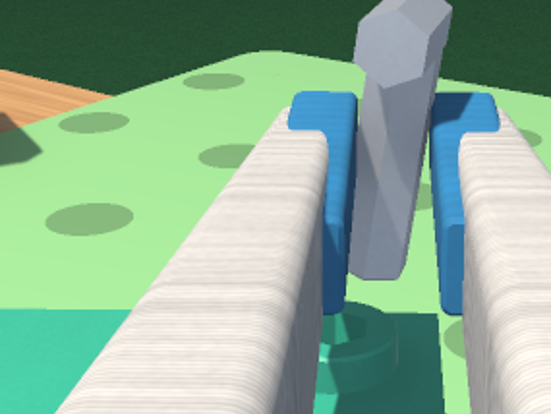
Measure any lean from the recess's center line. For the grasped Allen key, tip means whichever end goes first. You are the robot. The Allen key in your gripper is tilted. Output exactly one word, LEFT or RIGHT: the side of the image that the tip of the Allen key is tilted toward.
LEFT
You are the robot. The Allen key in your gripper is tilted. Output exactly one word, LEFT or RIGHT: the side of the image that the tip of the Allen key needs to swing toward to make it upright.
RIGHT
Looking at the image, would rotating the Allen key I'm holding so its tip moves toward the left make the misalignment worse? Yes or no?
Yes
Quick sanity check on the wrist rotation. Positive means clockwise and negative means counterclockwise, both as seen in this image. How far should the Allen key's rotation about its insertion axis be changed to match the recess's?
-12°
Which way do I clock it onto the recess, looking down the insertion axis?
Counterclockwise
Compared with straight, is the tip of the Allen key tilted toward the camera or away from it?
The tip is tilted 2° away from the camera.
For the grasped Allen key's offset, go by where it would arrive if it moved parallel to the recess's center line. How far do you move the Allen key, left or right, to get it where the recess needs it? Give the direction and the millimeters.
5 mm left
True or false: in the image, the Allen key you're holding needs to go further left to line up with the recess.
True
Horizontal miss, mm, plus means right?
5 mm
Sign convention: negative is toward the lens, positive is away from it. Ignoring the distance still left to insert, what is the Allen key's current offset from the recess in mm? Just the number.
-1
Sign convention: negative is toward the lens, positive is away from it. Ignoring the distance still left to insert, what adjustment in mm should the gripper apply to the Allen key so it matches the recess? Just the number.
1
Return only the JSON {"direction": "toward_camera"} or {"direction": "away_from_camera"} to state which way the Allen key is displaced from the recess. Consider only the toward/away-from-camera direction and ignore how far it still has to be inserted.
{"direction": "toward_camera"}
